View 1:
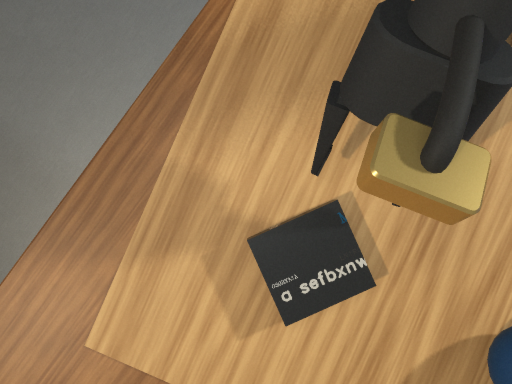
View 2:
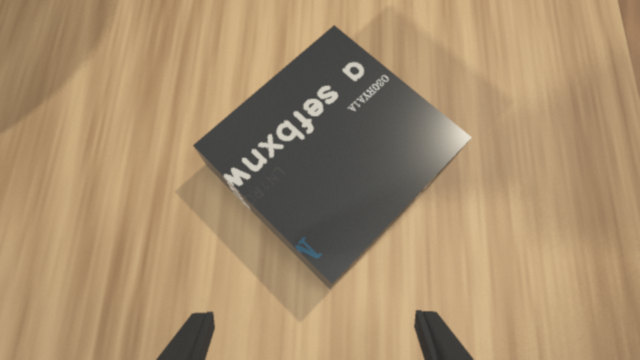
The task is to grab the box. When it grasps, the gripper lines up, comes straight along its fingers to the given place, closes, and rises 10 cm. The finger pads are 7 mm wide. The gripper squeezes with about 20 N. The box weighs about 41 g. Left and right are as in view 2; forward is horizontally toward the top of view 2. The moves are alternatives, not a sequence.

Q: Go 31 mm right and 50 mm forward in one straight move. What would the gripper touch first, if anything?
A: Nothing

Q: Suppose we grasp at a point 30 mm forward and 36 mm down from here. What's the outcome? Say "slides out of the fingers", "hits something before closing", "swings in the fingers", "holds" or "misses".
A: slides out of the fingers
